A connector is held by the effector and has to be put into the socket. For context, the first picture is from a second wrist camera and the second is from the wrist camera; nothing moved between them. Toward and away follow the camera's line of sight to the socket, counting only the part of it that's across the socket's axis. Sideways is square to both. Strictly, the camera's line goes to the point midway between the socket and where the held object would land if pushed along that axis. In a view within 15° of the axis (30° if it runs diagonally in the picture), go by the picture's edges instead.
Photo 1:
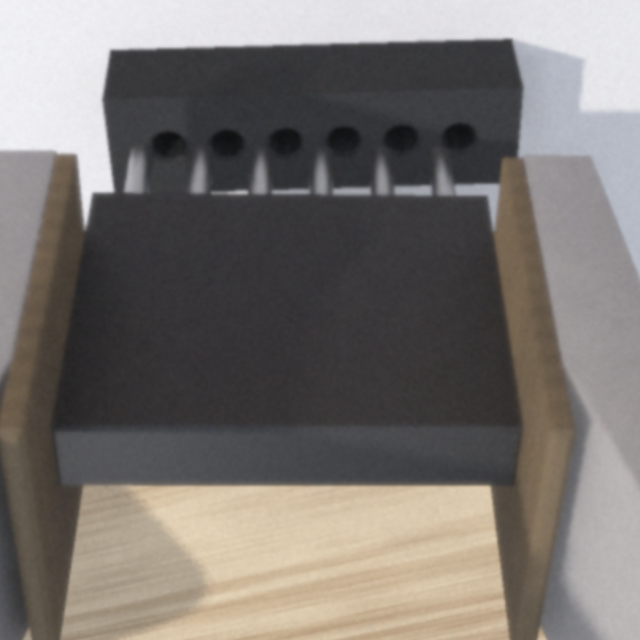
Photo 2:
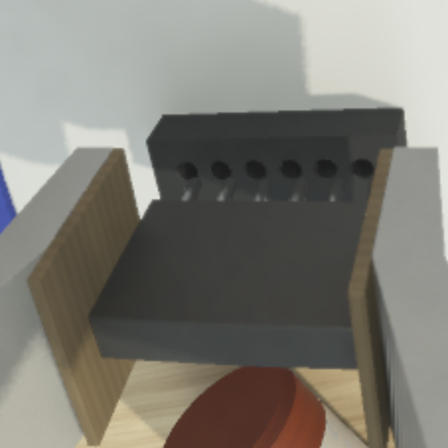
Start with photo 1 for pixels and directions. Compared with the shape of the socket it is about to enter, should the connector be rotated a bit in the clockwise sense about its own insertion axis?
No
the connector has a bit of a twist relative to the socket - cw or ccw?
cw
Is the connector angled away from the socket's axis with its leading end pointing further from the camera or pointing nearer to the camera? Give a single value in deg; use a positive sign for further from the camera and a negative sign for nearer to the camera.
-0.6
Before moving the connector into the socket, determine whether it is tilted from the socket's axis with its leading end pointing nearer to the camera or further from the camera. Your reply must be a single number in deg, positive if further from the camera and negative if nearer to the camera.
-0.6
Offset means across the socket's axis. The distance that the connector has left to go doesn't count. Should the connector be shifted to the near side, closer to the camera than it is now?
No
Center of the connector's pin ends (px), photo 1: (291, 154)
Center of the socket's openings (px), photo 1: (314, 142)
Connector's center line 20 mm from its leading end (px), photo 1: (289, 321)
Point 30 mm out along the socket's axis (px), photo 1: (324, 401)
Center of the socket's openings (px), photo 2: (272, 171)
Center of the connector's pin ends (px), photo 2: (283, 184)
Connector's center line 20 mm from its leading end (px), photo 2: (250, 273)
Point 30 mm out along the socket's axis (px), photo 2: (214, 311)
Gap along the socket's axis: 2.4 mm
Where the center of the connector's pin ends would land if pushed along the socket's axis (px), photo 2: (287, 175)
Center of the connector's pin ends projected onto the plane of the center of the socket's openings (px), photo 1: (291, 136)
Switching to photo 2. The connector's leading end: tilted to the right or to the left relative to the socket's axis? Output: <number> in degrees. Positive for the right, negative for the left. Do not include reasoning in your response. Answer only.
-0.6
